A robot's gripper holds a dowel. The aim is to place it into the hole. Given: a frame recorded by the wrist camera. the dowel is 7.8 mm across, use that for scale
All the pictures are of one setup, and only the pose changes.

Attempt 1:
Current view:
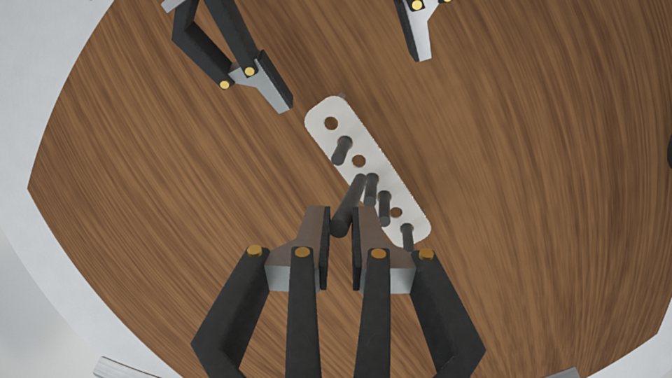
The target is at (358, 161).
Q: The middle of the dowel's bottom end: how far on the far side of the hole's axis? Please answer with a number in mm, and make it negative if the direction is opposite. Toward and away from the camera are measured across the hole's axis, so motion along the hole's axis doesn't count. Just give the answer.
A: 0.1

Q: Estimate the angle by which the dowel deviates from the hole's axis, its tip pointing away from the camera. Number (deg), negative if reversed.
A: 7

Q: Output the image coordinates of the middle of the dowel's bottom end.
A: (360, 179)

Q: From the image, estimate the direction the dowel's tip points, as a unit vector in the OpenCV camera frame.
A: [0.20, -0.30, 0.93]

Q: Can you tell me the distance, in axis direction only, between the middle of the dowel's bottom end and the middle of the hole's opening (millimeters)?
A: 30.2

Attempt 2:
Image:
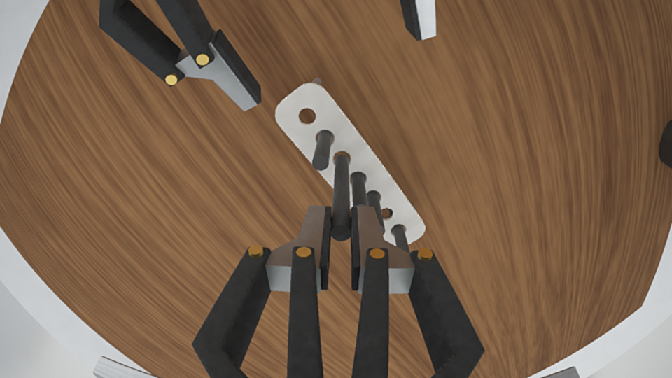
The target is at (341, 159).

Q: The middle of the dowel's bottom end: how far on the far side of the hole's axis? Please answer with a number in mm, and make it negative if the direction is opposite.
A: 0.5

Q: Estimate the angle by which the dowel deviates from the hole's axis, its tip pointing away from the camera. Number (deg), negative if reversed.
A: 0

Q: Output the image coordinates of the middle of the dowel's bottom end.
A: (341, 160)

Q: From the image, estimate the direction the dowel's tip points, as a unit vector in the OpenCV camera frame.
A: [0.02, -0.48, 0.88]

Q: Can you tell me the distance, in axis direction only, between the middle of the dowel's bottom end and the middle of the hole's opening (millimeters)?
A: 0.7

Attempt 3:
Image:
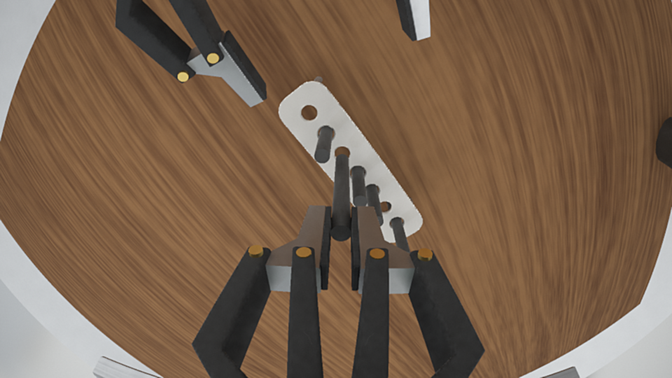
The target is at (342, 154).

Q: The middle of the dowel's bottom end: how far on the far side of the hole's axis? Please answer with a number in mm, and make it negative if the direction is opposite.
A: 0.0

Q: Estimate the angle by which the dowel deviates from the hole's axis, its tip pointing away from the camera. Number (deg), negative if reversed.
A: 0

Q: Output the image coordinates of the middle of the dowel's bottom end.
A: (342, 160)

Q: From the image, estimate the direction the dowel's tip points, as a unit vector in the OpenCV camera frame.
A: [0.03, -0.49, 0.87]

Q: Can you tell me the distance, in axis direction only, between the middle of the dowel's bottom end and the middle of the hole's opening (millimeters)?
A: 9.4

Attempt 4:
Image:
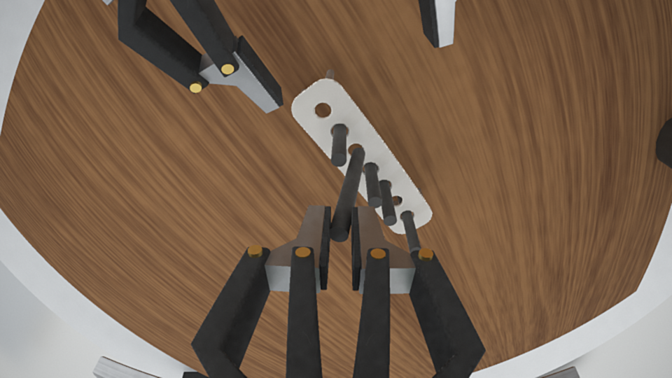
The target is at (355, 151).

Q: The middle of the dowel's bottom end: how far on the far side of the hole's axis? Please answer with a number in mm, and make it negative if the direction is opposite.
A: -3.5

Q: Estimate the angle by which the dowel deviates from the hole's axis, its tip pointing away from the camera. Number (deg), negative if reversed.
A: 2

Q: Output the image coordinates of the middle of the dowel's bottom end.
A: (358, 153)

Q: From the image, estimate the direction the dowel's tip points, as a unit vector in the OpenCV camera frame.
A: [0.18, -0.54, 0.82]

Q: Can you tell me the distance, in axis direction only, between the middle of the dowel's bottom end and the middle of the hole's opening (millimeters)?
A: 10.2

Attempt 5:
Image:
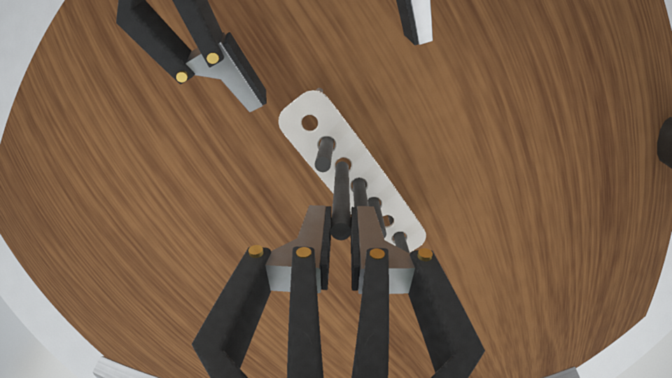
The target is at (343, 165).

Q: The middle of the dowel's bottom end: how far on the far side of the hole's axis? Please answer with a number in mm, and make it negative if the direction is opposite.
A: 0.3

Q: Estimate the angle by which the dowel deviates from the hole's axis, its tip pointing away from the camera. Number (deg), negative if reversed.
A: 0

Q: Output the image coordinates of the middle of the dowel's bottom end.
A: (342, 167)

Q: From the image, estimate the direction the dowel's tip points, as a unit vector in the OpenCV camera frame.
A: [0.03, -0.41, 0.91]

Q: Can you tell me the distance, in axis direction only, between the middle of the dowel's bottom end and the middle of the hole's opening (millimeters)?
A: 2.5

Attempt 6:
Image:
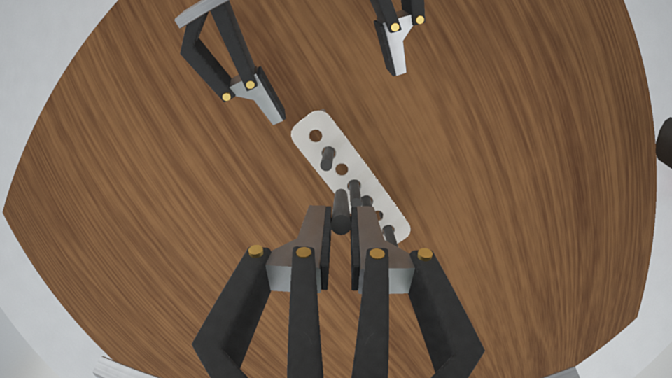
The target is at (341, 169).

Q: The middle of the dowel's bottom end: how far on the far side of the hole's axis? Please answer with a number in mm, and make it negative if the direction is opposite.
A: 2.2

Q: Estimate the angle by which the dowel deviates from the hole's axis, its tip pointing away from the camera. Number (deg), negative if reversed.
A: 12

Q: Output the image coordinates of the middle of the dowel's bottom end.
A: (341, 195)

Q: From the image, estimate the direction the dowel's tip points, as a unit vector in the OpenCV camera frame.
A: [0.02, -0.14, 0.99]

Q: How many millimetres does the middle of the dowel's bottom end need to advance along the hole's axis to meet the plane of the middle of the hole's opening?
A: Hard to tell at this size: roughly 40 to 63 mm. A closer look would settle it.

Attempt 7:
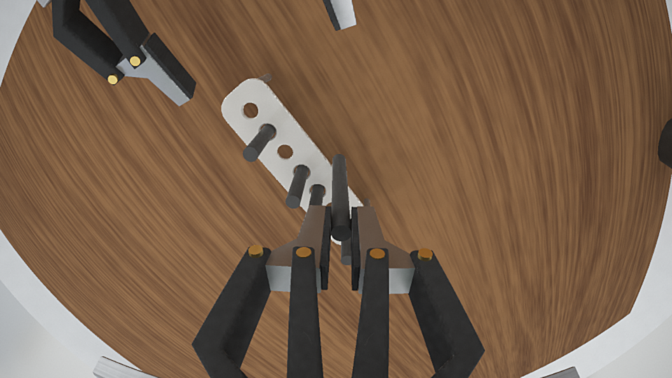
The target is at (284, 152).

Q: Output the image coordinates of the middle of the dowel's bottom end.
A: (339, 160)

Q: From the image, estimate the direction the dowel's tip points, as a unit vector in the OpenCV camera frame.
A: [0.00, -0.49, 0.87]

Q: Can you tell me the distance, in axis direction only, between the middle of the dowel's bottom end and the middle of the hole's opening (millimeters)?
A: 2.8

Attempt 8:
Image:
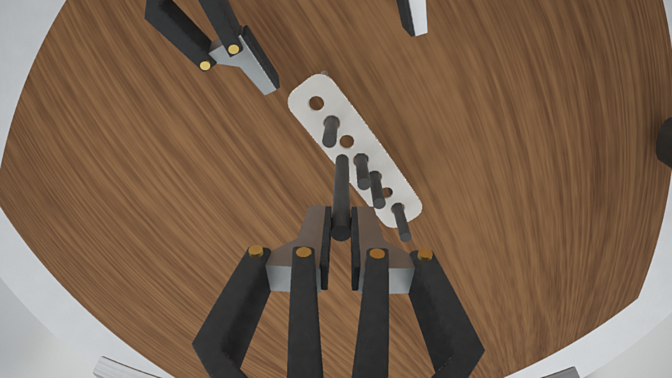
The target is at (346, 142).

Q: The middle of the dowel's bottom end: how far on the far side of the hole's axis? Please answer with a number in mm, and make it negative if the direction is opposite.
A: 2.4

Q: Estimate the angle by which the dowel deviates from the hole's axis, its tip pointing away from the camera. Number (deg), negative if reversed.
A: 0

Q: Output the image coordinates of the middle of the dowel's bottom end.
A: (342, 160)

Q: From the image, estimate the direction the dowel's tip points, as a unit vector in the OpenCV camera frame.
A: [0.03, -0.49, 0.87]

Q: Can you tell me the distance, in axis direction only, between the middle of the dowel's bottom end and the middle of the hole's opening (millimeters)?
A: 24.8
